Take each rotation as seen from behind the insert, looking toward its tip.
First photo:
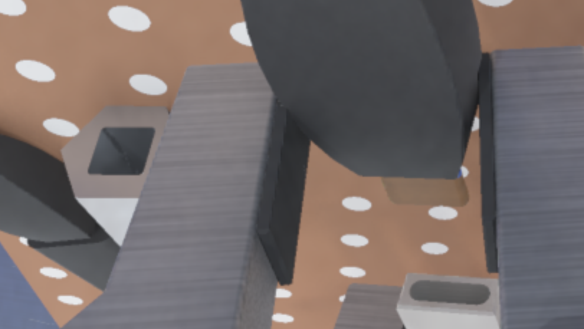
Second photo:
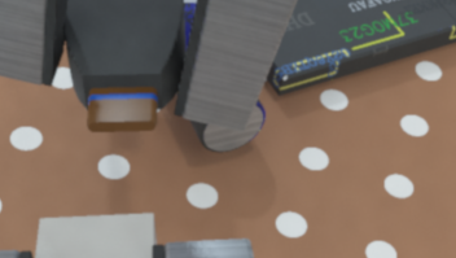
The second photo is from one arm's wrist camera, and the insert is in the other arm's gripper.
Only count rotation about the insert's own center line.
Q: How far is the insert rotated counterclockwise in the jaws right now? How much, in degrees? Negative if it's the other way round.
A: -12
